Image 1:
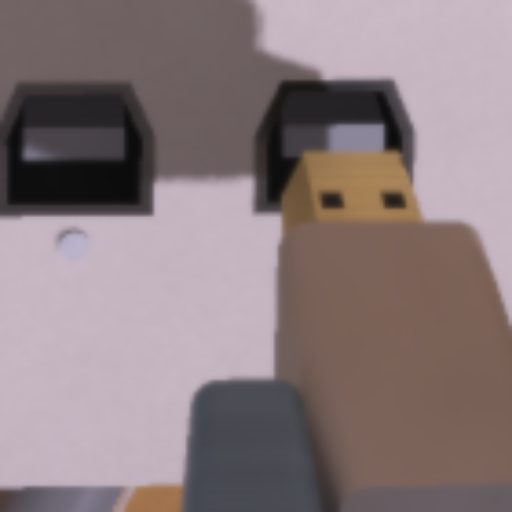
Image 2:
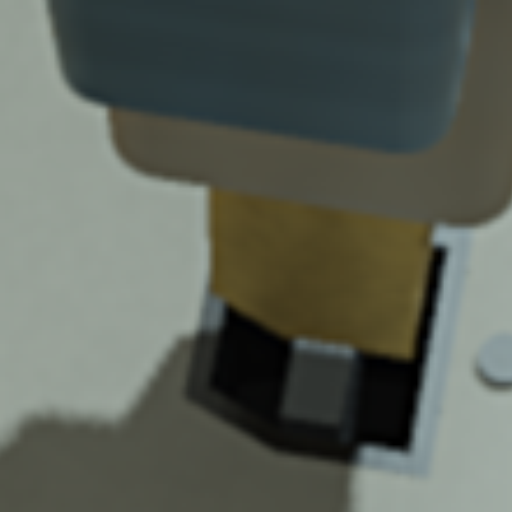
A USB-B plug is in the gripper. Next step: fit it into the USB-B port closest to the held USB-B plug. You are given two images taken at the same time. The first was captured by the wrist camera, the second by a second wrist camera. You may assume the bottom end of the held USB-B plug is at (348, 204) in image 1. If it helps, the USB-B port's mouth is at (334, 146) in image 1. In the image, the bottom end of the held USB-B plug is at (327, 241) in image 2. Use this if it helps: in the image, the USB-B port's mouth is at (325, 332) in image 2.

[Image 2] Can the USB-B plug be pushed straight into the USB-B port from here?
Yes. It's lined up and straight, so slide it straight in.
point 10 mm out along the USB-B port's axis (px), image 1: (355, 231)
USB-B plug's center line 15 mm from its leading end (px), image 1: (383, 352)
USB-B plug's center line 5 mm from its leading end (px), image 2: (330, 169)
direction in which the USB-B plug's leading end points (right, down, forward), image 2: [0.00, 0.24, 0.97]
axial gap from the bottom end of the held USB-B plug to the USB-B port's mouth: 7.1 mm
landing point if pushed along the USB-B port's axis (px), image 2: (323, 333)
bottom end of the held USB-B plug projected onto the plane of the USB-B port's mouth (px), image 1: (333, 145)

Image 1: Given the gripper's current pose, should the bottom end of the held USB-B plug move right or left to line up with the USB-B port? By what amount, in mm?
0.0 mm
